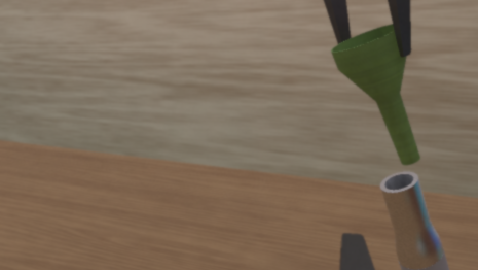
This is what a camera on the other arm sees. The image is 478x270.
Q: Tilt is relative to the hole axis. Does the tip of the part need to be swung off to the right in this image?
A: No.
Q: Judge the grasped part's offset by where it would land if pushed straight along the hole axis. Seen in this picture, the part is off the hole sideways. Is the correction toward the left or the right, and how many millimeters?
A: Toward the left, 9 mm
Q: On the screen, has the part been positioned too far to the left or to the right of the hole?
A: It has been positioned too far to the right.
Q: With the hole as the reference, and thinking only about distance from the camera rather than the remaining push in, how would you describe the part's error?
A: Closer to the camera than the target
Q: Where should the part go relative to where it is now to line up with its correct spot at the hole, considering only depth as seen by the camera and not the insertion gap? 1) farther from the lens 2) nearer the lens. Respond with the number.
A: 1
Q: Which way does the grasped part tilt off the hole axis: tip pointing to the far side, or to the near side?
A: near side
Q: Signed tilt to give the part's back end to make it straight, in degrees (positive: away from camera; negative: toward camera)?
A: -4°
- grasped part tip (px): [410, 160]
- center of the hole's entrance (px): [399, 181]
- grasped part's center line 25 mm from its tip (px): [395, 117]
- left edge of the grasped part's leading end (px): [401, 163]
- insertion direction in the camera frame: [0.30, 0.89, 0.34]
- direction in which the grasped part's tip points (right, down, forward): [0.36, 0.89, 0.27]
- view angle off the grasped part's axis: 68 deg
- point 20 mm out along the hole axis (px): [389, 149]
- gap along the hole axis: 12 mm
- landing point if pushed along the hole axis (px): [416, 179]
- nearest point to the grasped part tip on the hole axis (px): [393, 162]
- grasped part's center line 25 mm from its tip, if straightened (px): [398, 117]
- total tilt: 5 deg
